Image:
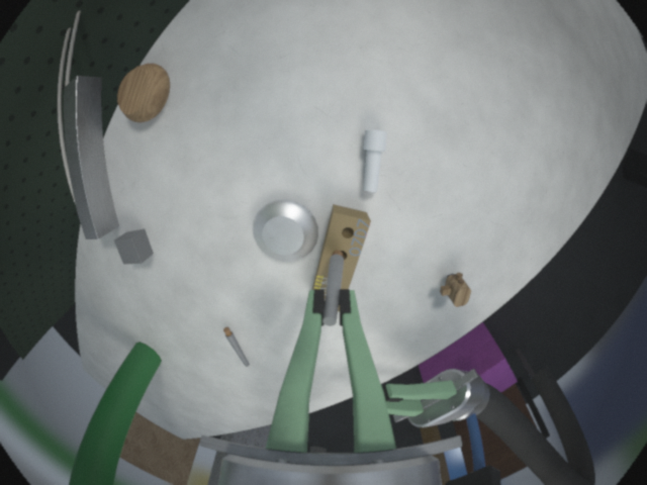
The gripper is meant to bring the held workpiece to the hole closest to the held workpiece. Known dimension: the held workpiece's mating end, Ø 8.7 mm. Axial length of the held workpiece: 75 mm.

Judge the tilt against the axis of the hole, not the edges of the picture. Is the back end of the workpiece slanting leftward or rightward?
It slants leftward.
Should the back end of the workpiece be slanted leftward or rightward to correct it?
It should be slanted rightward.
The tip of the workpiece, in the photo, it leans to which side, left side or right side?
right
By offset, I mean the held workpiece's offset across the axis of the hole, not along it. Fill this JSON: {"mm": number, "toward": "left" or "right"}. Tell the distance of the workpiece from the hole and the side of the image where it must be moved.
{"mm": 3.1, "toward": "right"}
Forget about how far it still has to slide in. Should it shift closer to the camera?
No
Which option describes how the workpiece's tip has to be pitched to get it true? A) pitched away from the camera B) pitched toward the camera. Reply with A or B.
A
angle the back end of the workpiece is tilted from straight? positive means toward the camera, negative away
-3°
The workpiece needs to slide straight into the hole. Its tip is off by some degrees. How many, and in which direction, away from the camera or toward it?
3 degrees, toward the camera.
